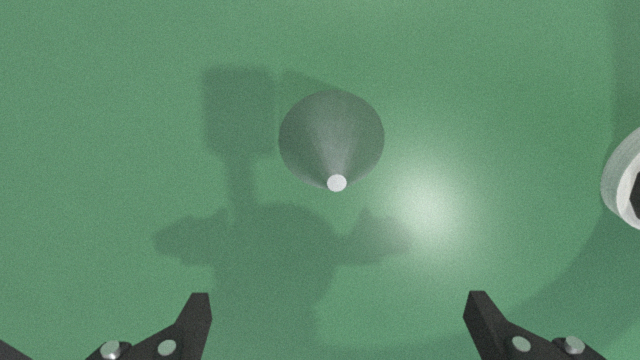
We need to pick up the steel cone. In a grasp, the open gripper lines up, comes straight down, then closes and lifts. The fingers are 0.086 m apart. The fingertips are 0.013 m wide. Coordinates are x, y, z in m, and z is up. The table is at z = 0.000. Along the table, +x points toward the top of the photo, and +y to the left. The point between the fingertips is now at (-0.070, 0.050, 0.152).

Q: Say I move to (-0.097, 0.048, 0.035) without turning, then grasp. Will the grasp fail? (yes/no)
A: yes

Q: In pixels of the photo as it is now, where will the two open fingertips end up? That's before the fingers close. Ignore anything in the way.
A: (262, 196) and (396, 196)

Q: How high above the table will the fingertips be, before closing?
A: 0.035 m

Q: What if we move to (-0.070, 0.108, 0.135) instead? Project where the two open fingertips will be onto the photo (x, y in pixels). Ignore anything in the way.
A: (62, 273) and (295, 272)

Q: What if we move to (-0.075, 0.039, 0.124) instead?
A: (254, 263) and (464, 262)

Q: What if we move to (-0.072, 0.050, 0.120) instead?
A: (228, 251) and (437, 250)
